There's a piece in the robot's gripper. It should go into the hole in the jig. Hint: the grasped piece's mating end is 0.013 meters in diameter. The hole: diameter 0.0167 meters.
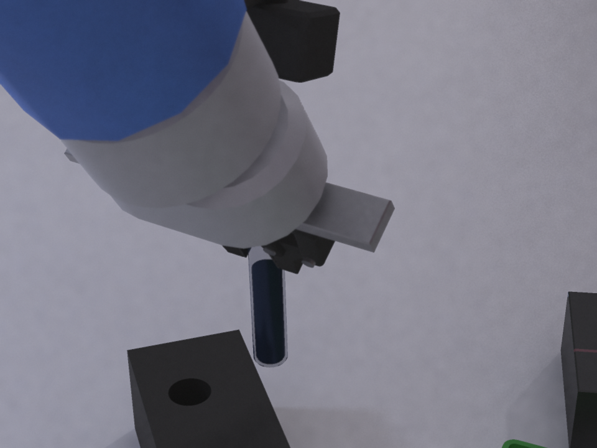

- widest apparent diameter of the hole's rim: 43 px
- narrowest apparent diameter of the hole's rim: 27 px
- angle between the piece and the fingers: 32°
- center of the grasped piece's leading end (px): (270, 357)
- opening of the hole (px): (189, 391)

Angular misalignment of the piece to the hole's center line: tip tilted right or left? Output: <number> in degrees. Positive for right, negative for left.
+1

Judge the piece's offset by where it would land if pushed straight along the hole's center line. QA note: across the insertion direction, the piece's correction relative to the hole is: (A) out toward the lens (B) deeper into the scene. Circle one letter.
B

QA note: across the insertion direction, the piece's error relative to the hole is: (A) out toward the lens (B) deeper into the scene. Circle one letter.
A
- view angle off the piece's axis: 53°
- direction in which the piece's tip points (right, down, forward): [0.02, 0.85, 0.52]
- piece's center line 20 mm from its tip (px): (268, 314)
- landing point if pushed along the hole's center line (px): (271, 395)
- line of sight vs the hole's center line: 51°
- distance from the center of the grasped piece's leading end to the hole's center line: 31.9 mm
